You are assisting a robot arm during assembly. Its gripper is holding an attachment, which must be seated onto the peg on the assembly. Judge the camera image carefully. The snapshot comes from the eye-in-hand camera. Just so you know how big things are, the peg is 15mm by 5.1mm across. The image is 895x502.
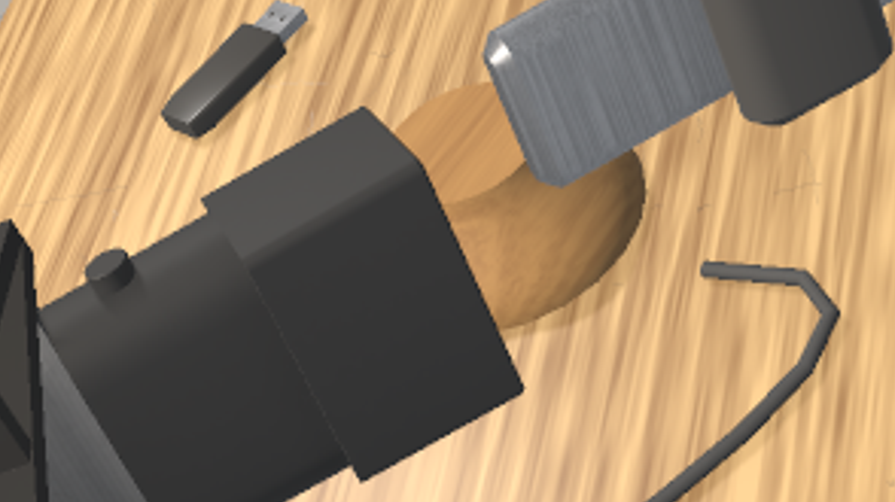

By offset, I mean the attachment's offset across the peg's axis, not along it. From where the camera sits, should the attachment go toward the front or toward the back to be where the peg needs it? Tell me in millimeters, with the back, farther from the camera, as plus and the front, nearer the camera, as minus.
-3.6 mm
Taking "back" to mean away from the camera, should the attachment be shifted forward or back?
forward
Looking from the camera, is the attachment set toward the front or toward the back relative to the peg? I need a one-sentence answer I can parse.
It is set toward the back.
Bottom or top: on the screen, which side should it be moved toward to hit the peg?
top
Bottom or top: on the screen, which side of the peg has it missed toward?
bottom
